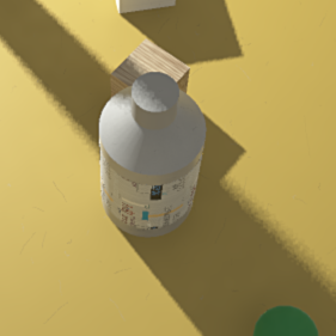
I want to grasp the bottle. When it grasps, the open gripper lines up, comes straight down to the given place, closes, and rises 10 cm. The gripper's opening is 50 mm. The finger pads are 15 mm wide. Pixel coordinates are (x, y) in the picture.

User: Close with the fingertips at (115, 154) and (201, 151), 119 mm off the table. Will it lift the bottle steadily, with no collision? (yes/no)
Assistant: no
